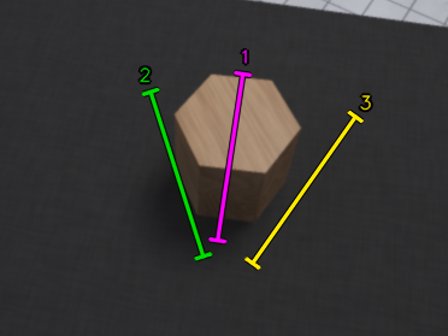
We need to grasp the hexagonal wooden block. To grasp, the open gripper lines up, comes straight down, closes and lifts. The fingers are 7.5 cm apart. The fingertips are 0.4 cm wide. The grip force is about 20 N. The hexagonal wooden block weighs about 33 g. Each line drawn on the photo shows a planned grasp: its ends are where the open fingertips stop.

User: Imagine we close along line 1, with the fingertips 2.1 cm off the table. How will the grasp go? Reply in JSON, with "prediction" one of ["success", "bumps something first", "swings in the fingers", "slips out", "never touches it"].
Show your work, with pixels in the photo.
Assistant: Open fingertips: [217, 240] and [242, 74]
Way in: clear.
The fingers overlap it by 2.0 cm from their tips.
Width at the pads: 3.9 cm
Once gripped, the pads press on it head-on.
Weight: about 33 g
Center of mass: [233, 149], 0.1 cm horizontally from the middle of where it's gripped
The pads can hold that.
Answer: {"prediction": "success"}
